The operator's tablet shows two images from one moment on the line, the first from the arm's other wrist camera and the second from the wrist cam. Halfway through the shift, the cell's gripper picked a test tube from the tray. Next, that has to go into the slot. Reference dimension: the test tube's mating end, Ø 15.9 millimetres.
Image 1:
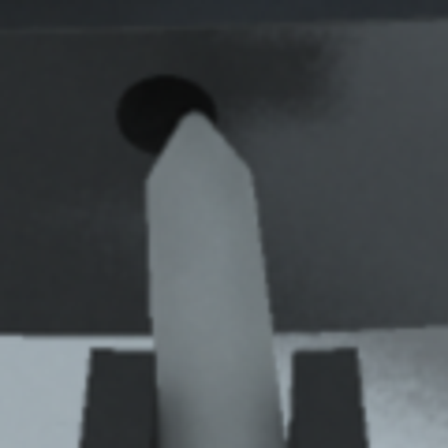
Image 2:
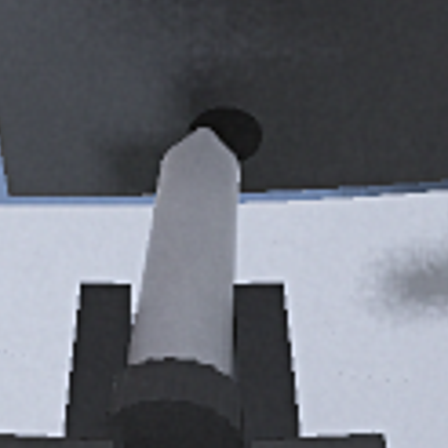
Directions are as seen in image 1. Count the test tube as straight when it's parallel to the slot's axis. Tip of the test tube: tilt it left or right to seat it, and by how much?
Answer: Right by 5°
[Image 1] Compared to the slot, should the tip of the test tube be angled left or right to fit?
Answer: Right.
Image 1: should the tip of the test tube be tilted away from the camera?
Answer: yes
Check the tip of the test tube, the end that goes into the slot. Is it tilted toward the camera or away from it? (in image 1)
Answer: Toward the camera
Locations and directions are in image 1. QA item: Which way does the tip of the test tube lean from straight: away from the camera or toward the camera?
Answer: The tip leans 6° toward the camera.
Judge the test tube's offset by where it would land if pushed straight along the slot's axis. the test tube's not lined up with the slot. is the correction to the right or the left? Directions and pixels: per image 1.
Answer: to the left
